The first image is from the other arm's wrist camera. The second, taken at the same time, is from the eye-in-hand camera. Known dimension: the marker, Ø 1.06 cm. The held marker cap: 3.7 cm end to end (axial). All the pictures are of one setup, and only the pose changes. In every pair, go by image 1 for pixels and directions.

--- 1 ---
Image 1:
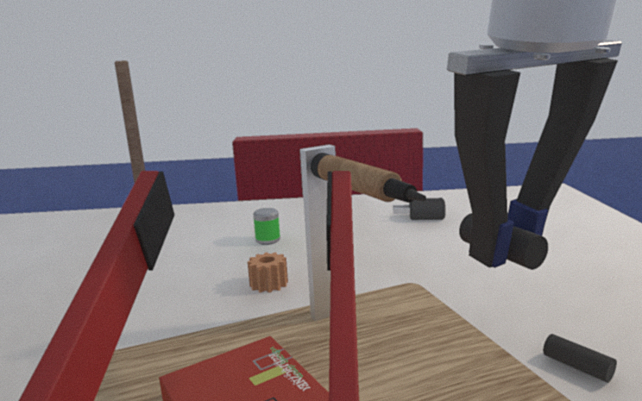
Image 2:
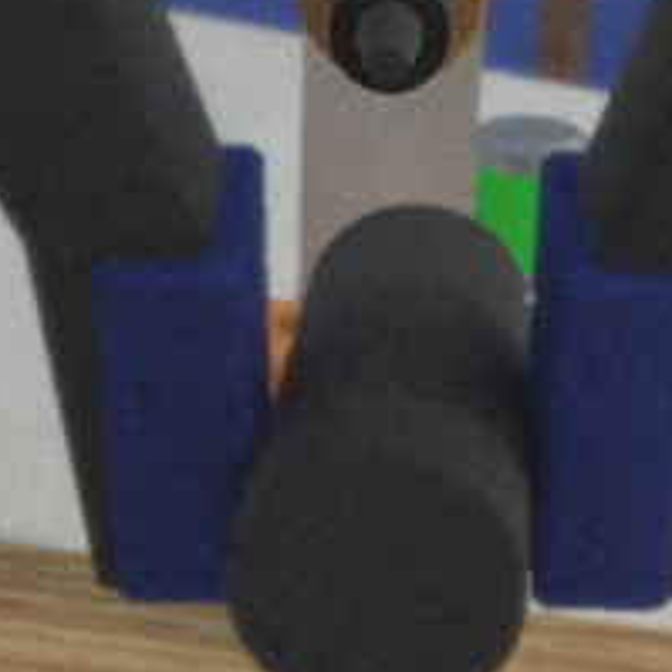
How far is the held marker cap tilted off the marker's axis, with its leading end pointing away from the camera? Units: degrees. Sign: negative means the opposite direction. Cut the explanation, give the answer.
3
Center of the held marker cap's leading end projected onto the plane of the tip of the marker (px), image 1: (427, 212)

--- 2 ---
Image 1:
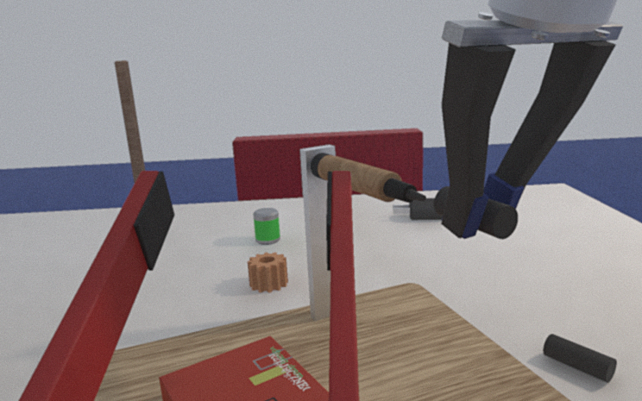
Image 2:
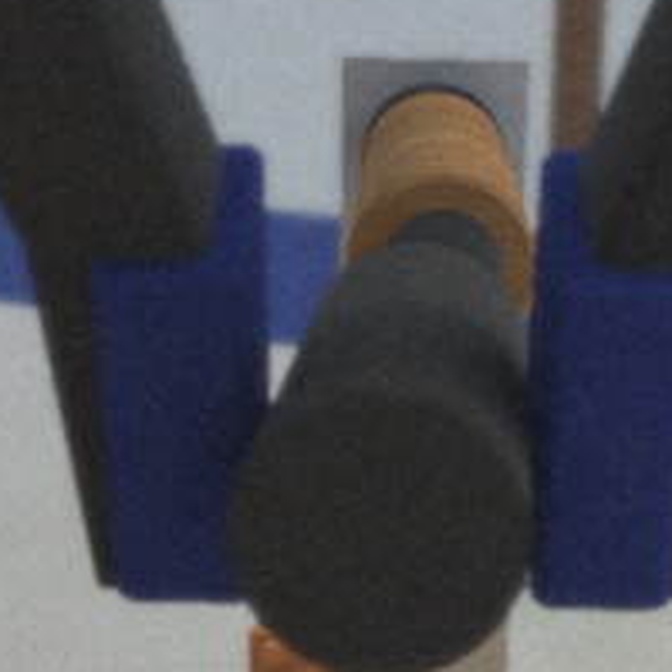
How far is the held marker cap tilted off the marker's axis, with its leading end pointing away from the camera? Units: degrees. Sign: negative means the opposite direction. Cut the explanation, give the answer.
3
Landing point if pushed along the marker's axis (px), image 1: (420, 193)

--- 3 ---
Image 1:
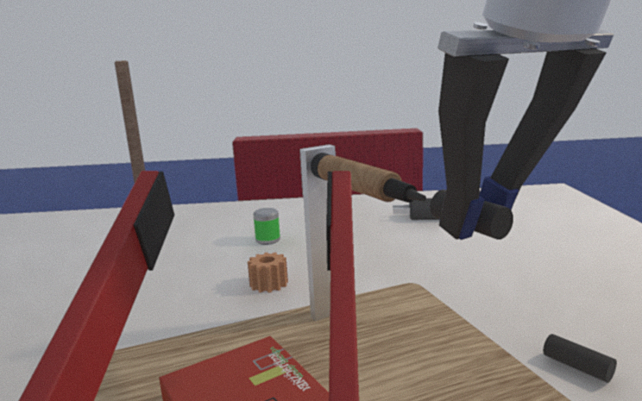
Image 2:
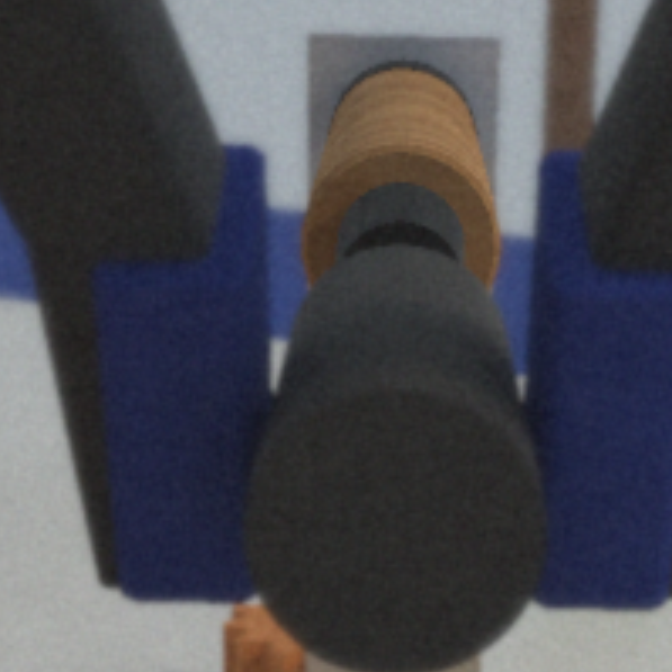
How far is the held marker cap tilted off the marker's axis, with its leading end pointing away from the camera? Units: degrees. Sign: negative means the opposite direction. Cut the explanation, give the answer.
0
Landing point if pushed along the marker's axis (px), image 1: (423, 198)

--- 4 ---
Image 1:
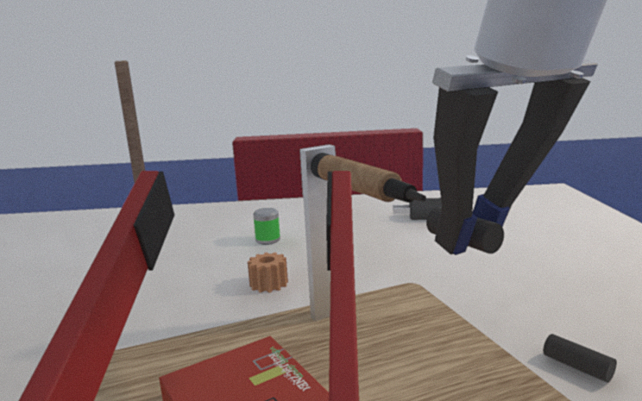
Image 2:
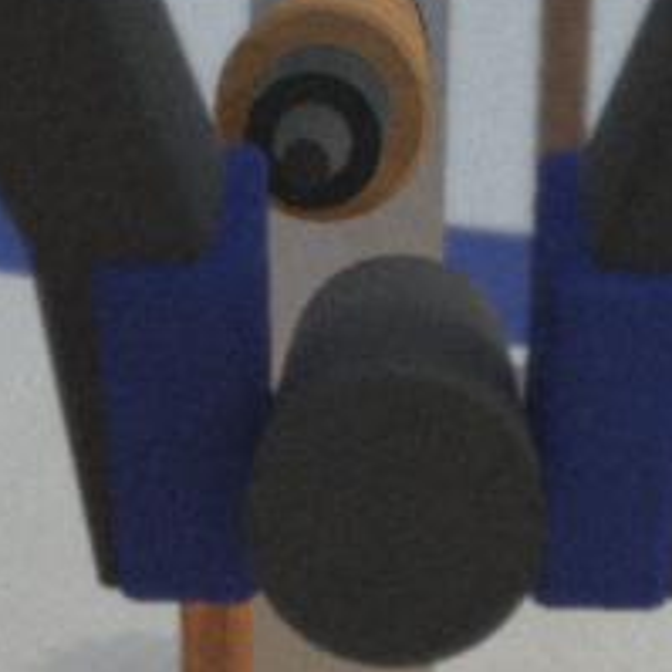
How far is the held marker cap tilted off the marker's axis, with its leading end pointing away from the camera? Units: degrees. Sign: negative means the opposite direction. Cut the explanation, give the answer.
1
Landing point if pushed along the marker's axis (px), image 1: (432, 219)

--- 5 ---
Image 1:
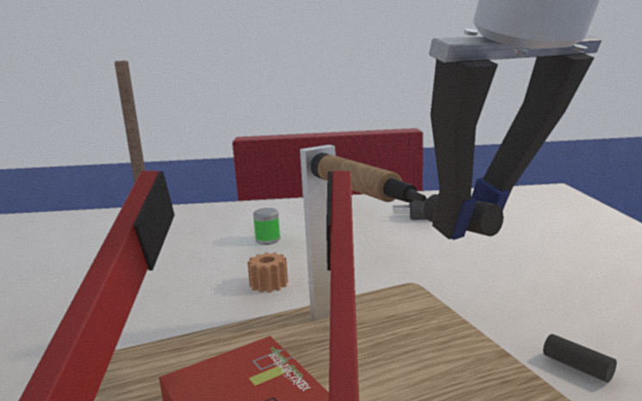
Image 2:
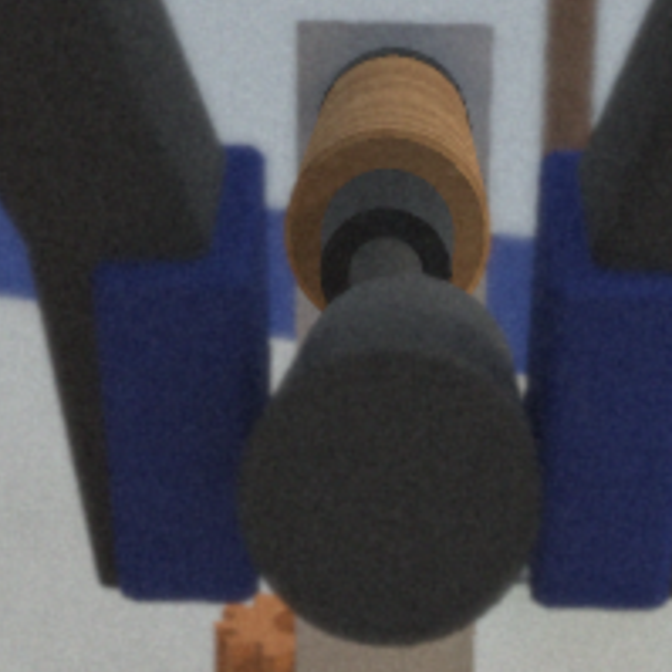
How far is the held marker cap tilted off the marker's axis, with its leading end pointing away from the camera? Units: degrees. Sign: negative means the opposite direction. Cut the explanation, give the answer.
4
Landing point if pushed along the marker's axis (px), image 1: (426, 205)
